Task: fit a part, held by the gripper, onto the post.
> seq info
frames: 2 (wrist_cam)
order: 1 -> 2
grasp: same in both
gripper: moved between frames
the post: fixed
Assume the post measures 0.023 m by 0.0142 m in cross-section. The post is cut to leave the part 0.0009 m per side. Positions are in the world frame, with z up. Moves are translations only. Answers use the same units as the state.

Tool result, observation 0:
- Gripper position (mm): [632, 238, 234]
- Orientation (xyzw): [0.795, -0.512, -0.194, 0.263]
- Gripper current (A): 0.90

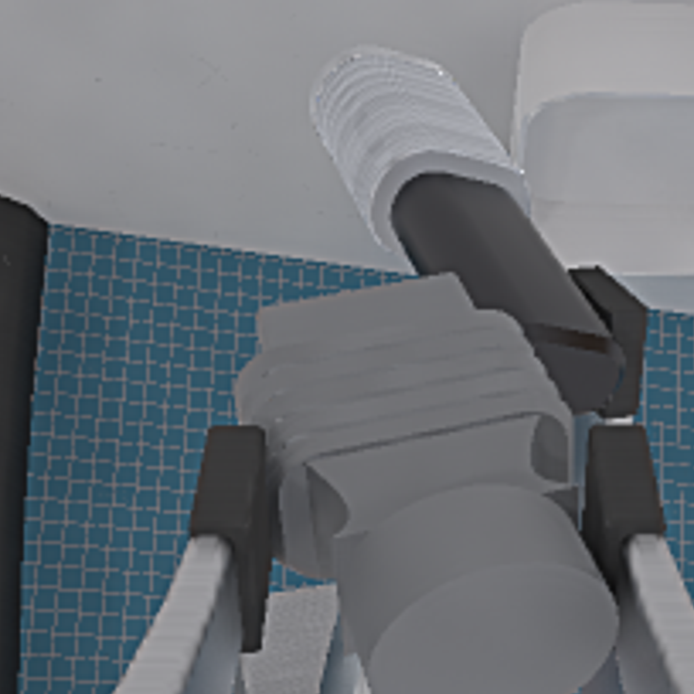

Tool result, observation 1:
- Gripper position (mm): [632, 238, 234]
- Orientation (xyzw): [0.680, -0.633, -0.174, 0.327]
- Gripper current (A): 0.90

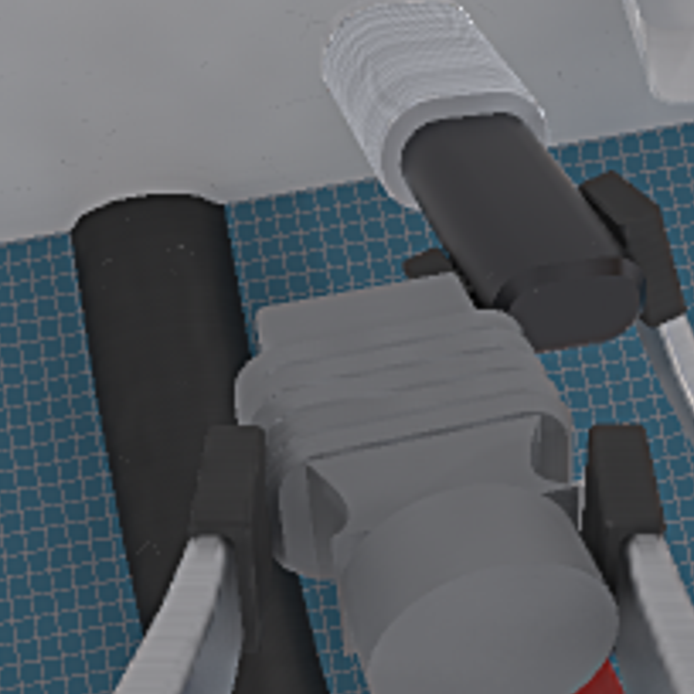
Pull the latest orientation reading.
[0.680, -0.633, -0.174, 0.327]
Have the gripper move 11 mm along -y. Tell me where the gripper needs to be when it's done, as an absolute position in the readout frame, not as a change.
[632, 227, 234]
